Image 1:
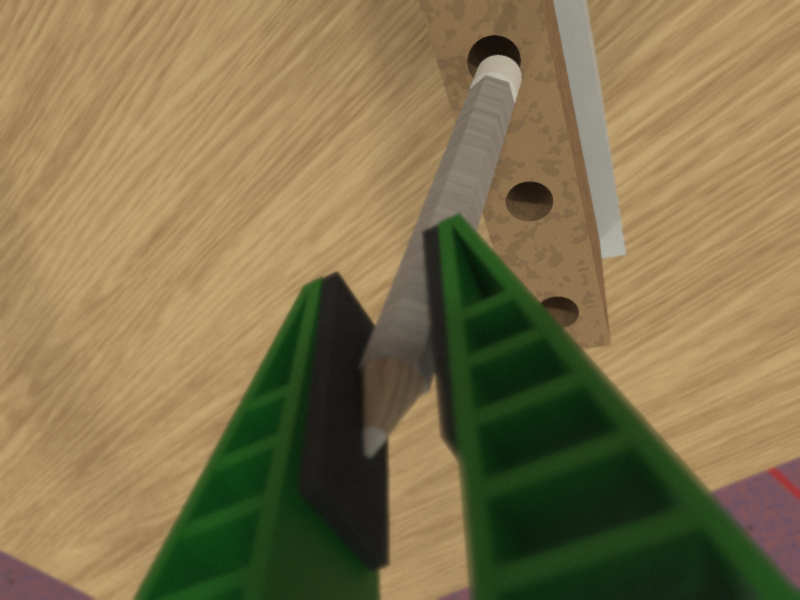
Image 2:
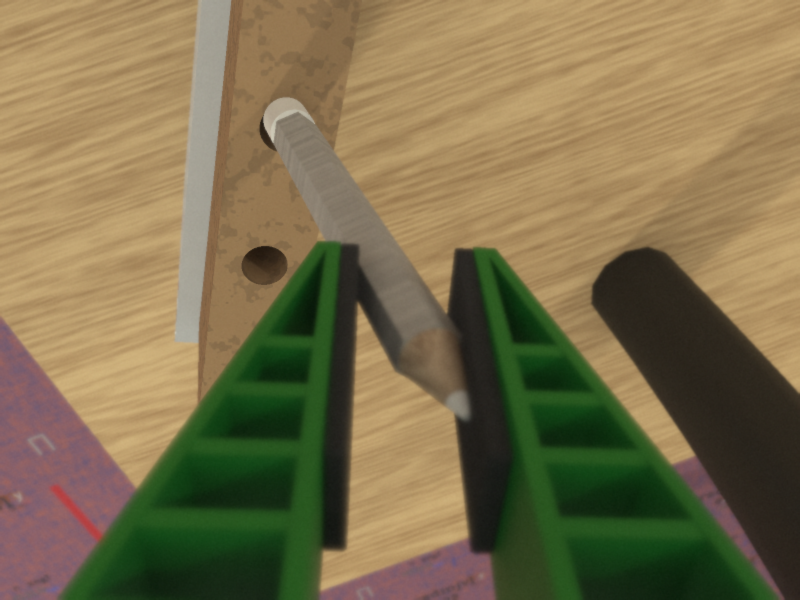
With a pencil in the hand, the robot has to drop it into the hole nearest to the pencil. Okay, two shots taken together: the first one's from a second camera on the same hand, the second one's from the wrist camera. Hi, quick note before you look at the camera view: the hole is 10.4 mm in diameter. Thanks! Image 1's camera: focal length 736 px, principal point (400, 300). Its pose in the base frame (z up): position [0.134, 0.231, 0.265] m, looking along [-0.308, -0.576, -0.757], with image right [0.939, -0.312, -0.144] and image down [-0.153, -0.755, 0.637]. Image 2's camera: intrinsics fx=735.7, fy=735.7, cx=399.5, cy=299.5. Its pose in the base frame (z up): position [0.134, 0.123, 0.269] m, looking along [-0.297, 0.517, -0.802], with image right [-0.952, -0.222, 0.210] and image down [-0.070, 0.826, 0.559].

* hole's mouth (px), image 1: (493, 61)
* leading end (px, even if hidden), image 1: (499, 74)
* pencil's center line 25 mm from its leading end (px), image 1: (476, 141)
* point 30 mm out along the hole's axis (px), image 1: (485, 133)
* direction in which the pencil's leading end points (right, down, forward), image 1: [0.25, -0.67, 0.70]
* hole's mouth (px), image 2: (285, 129)
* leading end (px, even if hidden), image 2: (284, 117)
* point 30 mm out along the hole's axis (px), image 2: (299, 194)
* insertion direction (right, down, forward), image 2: [-0.21, -0.56, 0.80]
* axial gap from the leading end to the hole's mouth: 1 mm
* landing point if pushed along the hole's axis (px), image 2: (284, 116)
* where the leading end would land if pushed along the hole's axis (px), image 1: (499, 73)

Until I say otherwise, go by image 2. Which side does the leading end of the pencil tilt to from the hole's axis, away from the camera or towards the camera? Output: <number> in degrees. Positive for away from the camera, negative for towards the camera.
-1

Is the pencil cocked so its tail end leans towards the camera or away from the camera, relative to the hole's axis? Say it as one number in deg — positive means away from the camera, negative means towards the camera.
1

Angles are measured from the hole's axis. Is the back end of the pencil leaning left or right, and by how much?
Right, 7°

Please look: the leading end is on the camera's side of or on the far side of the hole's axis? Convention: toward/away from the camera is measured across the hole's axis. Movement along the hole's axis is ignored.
camera's side

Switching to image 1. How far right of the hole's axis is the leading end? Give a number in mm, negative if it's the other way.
1

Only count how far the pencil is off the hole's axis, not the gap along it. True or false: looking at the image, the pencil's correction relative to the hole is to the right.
False
